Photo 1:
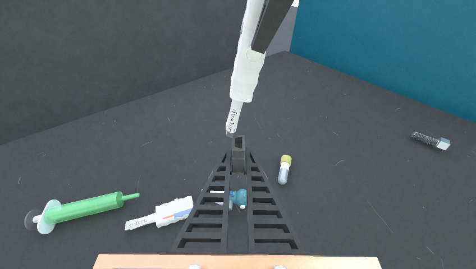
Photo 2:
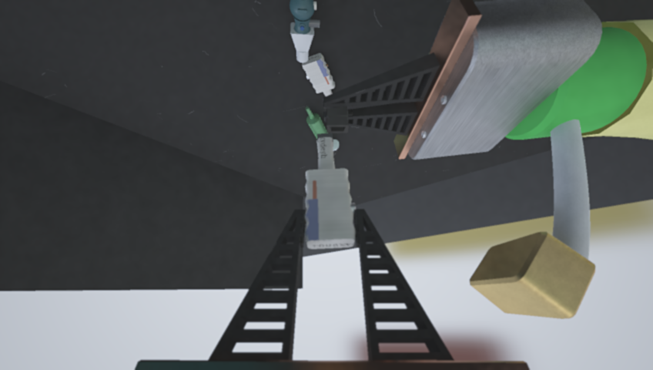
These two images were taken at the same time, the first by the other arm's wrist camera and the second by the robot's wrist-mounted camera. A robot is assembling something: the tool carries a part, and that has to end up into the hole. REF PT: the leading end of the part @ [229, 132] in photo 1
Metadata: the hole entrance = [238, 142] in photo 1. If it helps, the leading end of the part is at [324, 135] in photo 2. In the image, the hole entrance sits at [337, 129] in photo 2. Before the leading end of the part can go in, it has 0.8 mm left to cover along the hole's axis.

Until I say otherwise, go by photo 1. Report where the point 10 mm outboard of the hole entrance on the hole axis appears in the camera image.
[238, 130]
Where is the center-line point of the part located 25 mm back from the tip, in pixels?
[237, 101]
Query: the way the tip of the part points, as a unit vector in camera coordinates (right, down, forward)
[-0.21, 0.69, 0.70]
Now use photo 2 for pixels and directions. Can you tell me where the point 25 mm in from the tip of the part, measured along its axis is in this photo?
[326, 163]
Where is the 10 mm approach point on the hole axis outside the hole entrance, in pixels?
[337, 142]
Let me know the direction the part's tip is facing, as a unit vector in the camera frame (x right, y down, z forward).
[-0.04, -0.80, 0.59]
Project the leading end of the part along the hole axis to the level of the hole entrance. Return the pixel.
[324, 134]
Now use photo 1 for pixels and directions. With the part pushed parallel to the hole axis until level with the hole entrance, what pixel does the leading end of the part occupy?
[229, 133]
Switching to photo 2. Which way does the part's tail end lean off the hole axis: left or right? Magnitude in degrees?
3° right
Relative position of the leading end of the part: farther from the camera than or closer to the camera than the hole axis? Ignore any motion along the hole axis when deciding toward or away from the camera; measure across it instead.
farther
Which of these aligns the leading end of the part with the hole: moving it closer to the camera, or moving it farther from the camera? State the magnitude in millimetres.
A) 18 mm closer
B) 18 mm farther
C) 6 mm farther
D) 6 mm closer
D
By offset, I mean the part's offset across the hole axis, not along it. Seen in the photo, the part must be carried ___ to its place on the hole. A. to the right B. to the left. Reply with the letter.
A
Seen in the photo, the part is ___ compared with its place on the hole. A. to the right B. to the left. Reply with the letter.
B
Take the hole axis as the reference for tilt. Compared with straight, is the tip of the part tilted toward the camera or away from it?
The tip is tilted 12° away from the camera.
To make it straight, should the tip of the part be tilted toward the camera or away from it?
The tip should be tilted 12° toward the camera.
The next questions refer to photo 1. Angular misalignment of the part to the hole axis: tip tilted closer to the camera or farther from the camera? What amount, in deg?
3° farther
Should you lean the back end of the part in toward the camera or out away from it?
away
